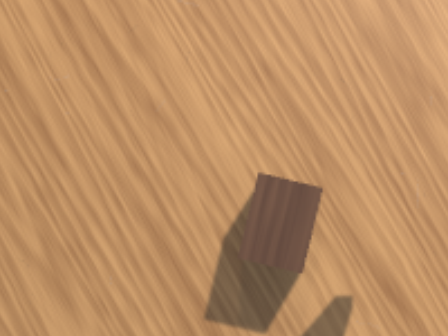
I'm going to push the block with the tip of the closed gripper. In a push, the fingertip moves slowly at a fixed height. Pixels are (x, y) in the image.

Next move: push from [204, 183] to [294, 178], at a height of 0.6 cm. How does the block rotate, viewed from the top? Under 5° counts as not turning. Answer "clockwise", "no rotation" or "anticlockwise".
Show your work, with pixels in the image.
In the image, it goes mostly right.
The center of mass is at [280, 224].
The push's line passes above the center of mass.
Pushing right, above the center of mass, turns it clockwise.
Answer: clockwise
